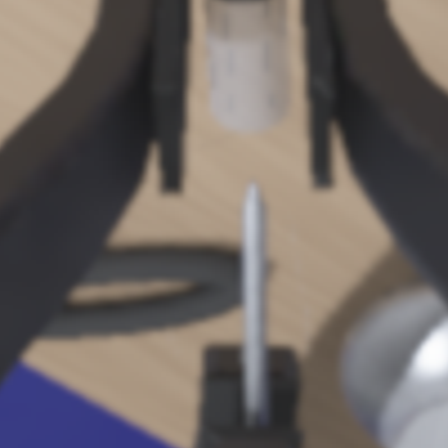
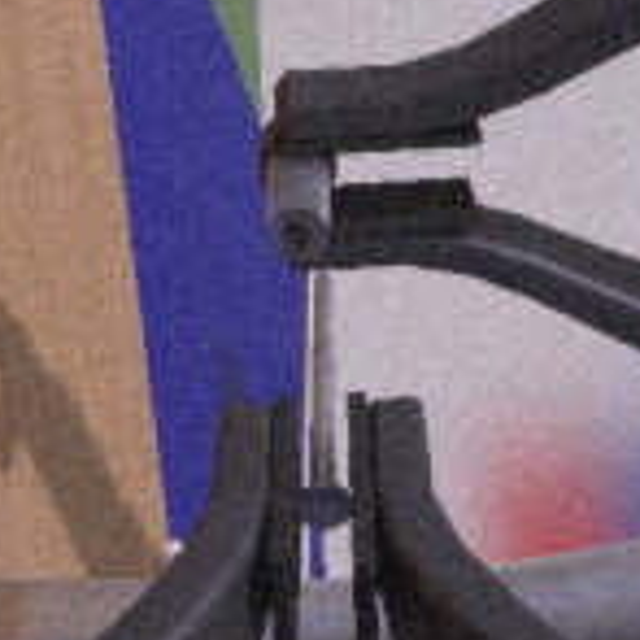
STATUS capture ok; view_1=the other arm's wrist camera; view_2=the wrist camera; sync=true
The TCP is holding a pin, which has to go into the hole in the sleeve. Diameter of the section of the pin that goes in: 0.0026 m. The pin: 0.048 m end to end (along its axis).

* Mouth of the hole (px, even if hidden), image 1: (250, 105)
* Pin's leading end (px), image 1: (253, 180)
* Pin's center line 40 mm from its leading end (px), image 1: (256, 418)
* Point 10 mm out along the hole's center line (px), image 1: (254, 172)
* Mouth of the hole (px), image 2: (297, 235)
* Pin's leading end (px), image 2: (322, 266)
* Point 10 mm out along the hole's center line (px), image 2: (296, 275)
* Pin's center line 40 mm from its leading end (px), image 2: (324, 457)
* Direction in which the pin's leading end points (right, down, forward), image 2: [-0.01, -0.52, 0.85]
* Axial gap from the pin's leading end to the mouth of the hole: 7.9 mm
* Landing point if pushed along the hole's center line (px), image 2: (322, 234)
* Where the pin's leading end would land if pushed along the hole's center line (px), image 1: (251, 126)
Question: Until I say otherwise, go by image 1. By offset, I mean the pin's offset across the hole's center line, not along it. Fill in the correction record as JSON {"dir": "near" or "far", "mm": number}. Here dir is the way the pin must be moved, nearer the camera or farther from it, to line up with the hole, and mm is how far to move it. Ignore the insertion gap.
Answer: {"dir": "far", "mm": 3.4}
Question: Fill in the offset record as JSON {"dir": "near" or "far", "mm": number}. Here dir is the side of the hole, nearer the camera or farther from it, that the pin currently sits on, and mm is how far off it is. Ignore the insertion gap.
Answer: {"dir": "near", "mm": 3.4}
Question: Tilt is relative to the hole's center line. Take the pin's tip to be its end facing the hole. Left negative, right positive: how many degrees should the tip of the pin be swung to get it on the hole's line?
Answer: -2°
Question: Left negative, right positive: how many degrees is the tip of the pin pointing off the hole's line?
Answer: 2°
